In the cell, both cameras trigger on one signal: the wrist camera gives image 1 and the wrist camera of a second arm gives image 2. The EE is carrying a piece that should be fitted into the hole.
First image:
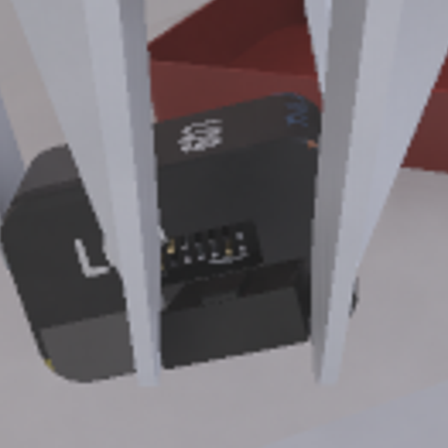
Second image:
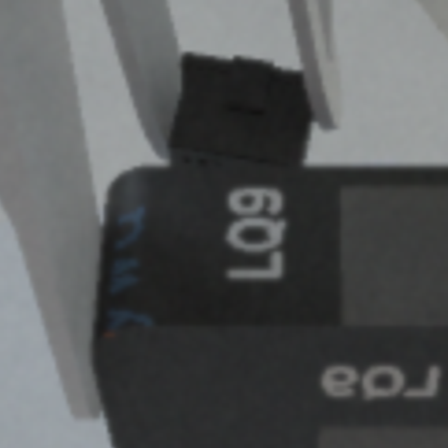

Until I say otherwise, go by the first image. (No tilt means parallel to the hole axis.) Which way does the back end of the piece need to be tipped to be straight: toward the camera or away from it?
The back end needs to be tipped away from the camera.

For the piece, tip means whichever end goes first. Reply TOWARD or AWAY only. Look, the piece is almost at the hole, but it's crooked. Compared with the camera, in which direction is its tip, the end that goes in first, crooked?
AWAY

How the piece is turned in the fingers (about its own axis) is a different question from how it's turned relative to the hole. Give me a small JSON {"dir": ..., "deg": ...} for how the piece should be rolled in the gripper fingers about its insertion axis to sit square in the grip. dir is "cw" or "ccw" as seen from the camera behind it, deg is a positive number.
{"dir": "cw", "deg": 16}

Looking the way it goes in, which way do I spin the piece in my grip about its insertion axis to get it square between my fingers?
Clockwise

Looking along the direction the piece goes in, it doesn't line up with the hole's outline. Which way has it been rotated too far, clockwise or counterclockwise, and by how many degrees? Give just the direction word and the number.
counterclockwise 3

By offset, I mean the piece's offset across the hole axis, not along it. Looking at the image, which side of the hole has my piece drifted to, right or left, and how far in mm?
Right, 7.1 mm

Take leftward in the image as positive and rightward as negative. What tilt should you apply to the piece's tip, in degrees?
11°

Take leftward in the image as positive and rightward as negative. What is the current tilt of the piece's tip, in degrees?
-11°

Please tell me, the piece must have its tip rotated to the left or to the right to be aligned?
To the left.
